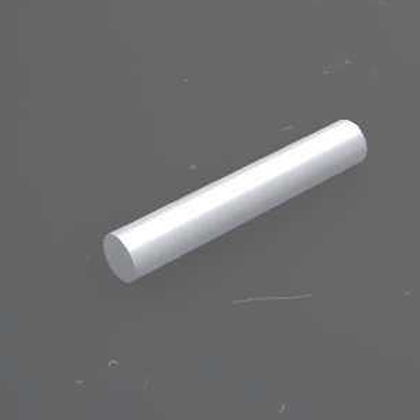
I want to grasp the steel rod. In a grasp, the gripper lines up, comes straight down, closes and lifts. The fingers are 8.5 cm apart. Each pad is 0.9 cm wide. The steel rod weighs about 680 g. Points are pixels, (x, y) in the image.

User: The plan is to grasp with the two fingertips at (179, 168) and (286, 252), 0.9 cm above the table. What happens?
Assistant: It's held firmly, and lifts cleanly.
